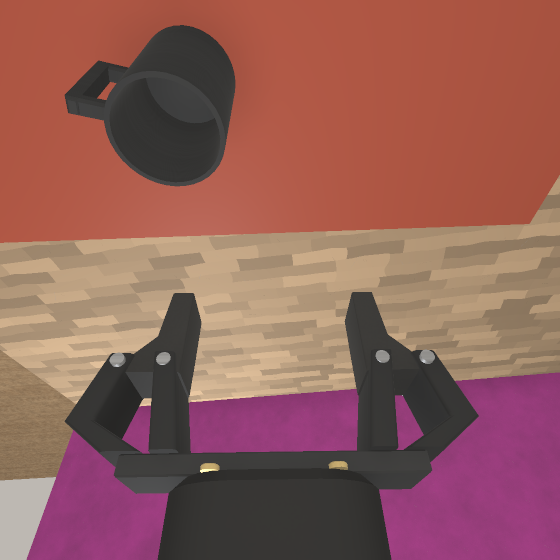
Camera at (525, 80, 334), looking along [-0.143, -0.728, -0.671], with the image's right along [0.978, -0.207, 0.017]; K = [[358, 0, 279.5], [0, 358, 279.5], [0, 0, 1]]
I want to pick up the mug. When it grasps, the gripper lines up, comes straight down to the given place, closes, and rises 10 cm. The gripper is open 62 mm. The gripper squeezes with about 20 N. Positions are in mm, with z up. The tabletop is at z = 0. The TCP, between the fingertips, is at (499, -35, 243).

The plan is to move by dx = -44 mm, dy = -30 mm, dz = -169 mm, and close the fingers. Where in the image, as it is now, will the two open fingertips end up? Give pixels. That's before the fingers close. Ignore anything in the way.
(188, 171) and (265, 171)

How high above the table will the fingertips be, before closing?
73 mm

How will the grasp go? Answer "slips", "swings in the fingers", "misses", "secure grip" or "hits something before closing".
hits something before closing

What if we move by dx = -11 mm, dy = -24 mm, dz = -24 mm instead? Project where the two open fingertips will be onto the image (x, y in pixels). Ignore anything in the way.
(200, 302) and (322, 301)

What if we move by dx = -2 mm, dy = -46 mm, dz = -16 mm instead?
(231, 337) and (346, 336)

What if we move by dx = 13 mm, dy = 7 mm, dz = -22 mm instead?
(226, 254) and (368, 254)

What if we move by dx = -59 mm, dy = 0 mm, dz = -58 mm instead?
(109, 240) and (223, 239)

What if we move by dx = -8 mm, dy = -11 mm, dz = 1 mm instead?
(189, 329) and (331, 327)

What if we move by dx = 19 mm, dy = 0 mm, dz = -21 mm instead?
(245, 264) and (383, 263)

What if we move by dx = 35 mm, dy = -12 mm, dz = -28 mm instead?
(284, 266) and (413, 265)

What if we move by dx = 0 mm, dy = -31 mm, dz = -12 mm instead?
(224, 326) and (348, 325)
